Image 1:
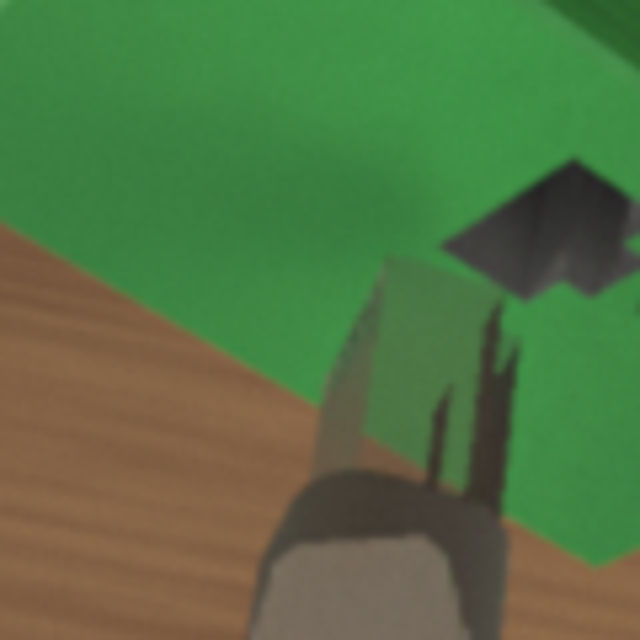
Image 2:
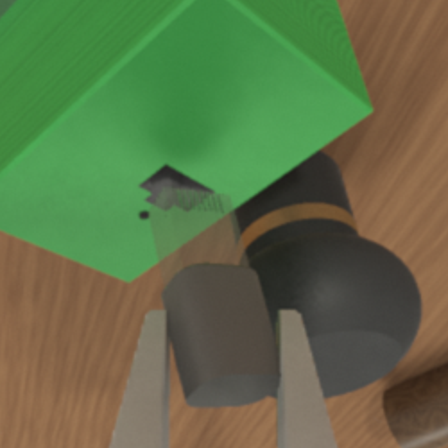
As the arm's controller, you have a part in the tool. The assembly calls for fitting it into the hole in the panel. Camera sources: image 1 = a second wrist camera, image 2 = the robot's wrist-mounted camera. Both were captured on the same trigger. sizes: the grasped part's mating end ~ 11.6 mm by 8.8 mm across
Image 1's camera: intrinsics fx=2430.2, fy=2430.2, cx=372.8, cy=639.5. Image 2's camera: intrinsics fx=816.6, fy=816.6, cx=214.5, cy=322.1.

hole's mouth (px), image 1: (548, 233)
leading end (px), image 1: (413, 331)
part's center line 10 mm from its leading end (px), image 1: (393, 474)
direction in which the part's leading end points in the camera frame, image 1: [0.11, -0.83, 0.55]
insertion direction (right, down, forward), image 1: [0.17, -0.86, 0.48]
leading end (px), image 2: (188, 202)
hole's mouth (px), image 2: (177, 188)
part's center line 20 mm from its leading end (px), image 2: (215, 311)
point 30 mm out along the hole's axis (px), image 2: (201, 342)
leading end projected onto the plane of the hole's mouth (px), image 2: (182, 163)
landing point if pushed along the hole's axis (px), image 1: (435, 217)

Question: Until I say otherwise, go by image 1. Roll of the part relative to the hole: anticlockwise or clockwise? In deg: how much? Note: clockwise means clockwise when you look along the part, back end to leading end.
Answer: 20° anticlockwise

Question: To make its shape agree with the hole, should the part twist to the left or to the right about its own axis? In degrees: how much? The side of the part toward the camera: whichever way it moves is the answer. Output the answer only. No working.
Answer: 20° right

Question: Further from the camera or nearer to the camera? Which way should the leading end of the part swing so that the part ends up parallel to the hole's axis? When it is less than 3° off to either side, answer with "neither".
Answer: nearer
